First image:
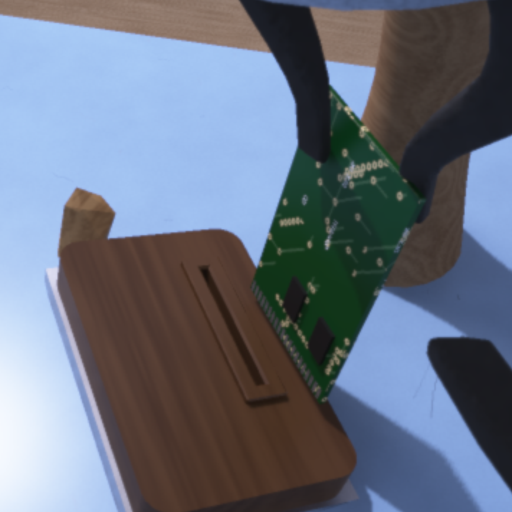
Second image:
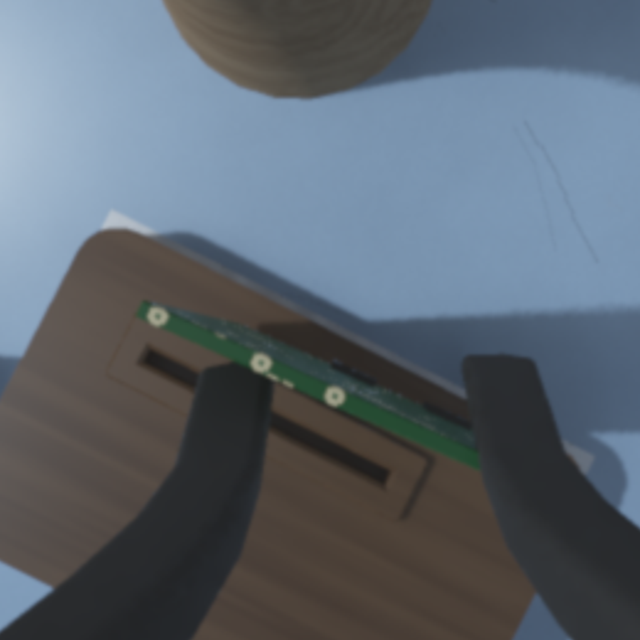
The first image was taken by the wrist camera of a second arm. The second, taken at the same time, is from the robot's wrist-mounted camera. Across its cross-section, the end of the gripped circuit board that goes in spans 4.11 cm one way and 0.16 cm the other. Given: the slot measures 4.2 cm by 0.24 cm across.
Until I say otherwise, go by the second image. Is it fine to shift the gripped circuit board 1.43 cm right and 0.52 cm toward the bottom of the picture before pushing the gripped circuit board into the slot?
Not yet. That move goes the wrong way. Twist the gripped circuit board 2.8° clockwise, as seen from its back end. Shift the gripped circuit board 1.43 cm left and 0.52 cm toward the bottom of the picture. Then slide it straight in.

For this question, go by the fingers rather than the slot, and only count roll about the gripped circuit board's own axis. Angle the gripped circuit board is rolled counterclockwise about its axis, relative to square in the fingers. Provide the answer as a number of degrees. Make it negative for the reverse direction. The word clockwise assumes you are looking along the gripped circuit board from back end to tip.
-26.0
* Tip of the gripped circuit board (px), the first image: (285, 342)
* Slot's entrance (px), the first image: (231, 322)
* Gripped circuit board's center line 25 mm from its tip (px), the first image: (312, 275)
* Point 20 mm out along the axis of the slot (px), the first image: (249, 268)
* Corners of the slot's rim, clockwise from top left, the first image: (200, 267), (208, 266), (266, 382), (257, 384)
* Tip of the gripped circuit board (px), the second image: (360, 383)
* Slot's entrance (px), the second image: (267, 417)
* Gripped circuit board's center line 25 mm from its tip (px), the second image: (359, 389)
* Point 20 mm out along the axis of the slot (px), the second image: (253, 425)
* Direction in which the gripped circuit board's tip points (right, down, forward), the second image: [-0.03, 0.01, 1.00]
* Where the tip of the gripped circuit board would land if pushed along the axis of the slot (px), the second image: (360, 383)
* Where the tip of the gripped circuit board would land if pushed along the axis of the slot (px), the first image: (284, 345)
